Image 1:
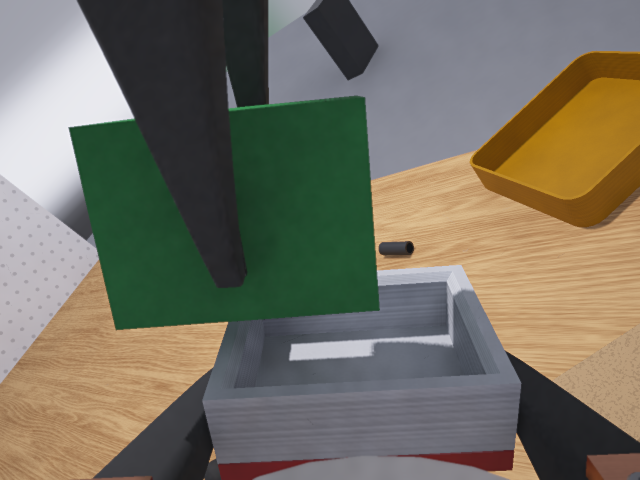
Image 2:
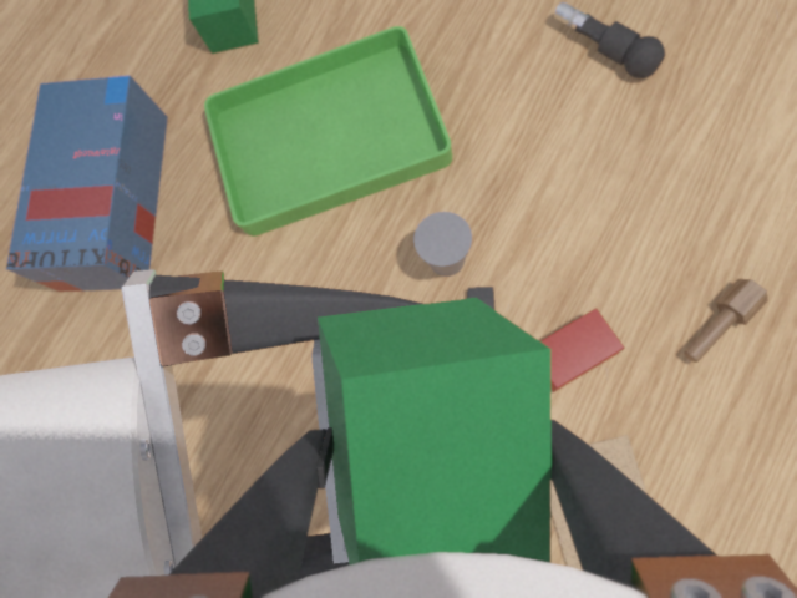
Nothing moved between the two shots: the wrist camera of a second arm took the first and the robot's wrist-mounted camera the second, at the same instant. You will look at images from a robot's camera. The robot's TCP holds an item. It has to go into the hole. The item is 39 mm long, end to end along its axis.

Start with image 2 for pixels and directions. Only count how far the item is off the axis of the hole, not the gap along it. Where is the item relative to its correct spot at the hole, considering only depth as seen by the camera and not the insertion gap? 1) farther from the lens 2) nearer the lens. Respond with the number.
2

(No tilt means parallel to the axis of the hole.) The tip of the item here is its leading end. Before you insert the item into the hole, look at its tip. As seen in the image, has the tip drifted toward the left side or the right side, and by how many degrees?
The left side, 8.2 degrees
